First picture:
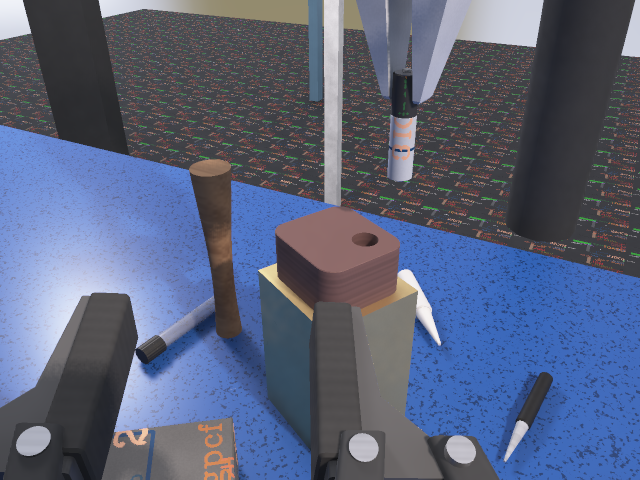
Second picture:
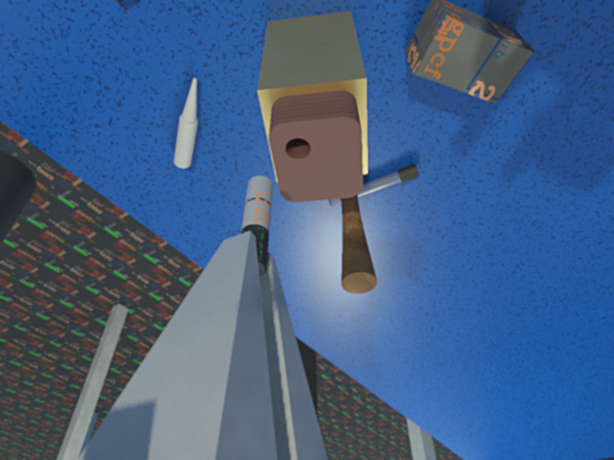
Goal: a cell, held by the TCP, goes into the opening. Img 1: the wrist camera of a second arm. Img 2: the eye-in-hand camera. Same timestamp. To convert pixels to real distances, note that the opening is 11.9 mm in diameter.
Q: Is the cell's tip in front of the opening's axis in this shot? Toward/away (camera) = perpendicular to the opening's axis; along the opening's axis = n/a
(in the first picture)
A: No
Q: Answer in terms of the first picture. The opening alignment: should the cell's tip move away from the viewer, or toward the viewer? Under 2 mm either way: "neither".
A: Toward
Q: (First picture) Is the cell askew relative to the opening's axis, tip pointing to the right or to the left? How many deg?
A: 0°
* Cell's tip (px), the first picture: (399, 176)
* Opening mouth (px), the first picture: (365, 239)
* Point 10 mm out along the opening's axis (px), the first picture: (365, 219)
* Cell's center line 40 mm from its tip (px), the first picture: (406, 82)
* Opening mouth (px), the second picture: (298, 148)
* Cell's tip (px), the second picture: (260, 184)
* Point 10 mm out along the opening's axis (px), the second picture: (297, 161)
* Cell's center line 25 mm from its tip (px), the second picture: (255, 228)
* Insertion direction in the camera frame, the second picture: [-0.01, -0.72, 0.69]
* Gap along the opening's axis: 0.0275 m
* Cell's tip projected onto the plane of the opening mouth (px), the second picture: (264, 146)
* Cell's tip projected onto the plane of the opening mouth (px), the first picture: (395, 232)
